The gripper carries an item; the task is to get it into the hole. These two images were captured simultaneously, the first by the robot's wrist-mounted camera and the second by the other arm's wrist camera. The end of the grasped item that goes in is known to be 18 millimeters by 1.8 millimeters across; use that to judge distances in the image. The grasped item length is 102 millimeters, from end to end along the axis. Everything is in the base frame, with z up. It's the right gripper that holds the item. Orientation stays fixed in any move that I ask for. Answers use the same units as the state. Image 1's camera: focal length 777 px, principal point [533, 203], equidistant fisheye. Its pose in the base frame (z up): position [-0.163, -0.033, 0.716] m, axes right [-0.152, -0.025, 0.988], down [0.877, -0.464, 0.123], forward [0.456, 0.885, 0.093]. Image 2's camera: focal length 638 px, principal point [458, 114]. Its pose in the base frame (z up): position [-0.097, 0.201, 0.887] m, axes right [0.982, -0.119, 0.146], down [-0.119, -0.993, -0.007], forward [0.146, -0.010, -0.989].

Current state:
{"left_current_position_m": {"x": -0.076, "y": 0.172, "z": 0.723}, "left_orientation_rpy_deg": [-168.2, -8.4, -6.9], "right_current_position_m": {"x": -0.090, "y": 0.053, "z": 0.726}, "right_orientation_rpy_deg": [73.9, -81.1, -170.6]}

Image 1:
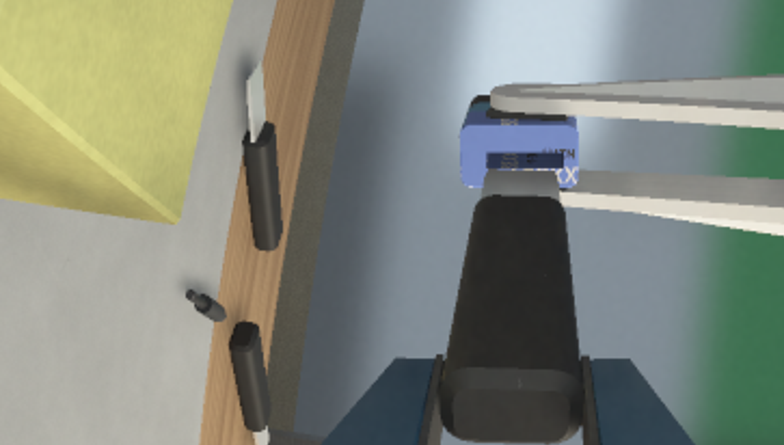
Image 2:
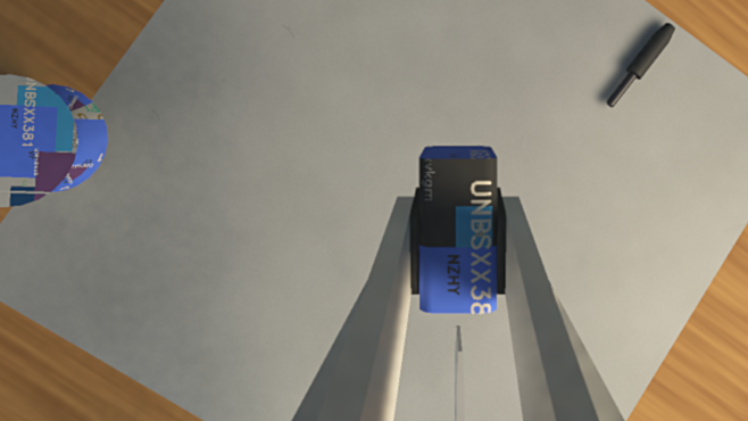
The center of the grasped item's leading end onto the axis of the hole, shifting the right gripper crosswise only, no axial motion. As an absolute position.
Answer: {"x": -0.089, "y": 0.053, "z": 0.727}
